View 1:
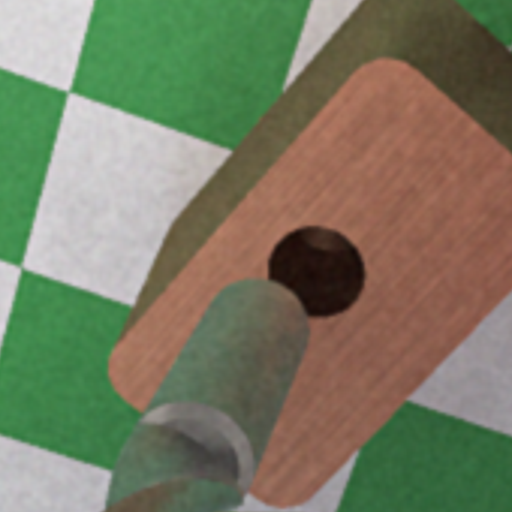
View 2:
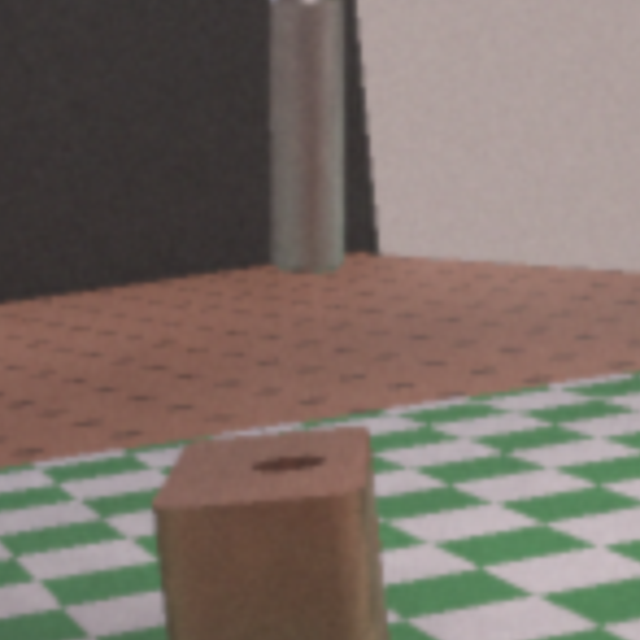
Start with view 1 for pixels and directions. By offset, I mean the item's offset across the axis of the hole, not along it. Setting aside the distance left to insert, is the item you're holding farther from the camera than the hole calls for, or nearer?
Nearer
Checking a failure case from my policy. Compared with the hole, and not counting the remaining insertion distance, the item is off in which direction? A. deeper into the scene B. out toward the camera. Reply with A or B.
B
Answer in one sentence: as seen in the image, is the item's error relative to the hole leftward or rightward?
Its error is leftward.
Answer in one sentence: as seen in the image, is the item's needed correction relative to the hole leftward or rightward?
Its needed correction is rightward.
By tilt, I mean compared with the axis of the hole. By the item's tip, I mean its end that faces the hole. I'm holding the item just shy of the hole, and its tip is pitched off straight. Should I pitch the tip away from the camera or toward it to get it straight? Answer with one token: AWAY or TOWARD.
TOWARD
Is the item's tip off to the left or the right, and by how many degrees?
The right, 3°
